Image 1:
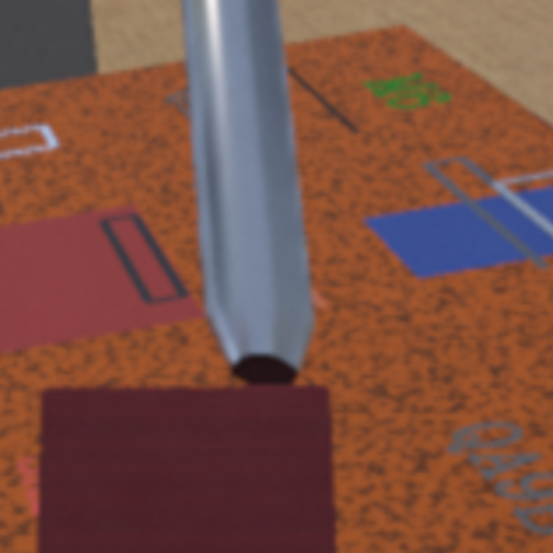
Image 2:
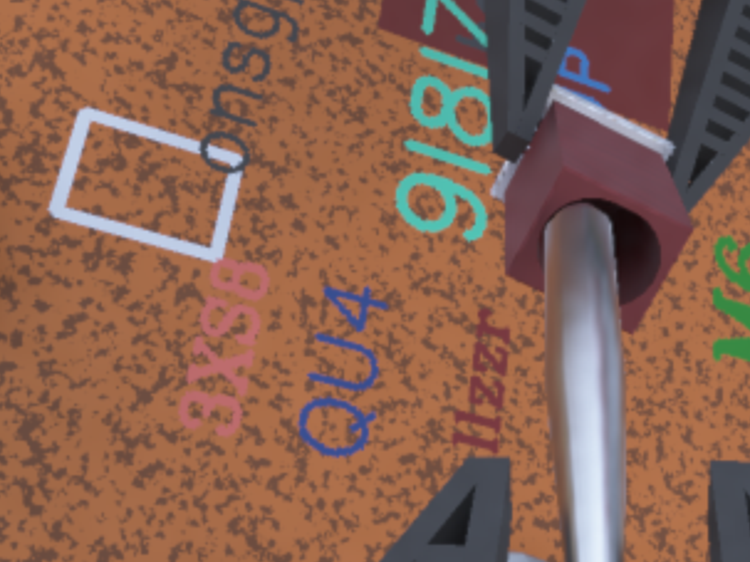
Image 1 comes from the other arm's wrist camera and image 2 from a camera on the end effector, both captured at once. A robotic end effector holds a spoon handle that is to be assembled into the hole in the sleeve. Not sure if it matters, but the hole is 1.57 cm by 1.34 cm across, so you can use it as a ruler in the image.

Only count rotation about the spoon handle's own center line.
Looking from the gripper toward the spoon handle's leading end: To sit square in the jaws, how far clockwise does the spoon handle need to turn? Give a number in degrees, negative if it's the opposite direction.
15.2
